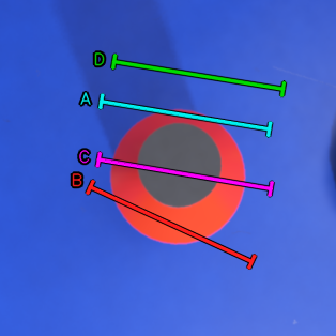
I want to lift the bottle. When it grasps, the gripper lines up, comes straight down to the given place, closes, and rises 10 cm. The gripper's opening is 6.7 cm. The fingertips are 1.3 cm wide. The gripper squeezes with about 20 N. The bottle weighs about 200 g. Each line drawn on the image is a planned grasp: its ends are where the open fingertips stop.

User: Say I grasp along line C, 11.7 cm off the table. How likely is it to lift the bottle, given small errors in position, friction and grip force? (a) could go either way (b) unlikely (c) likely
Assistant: c
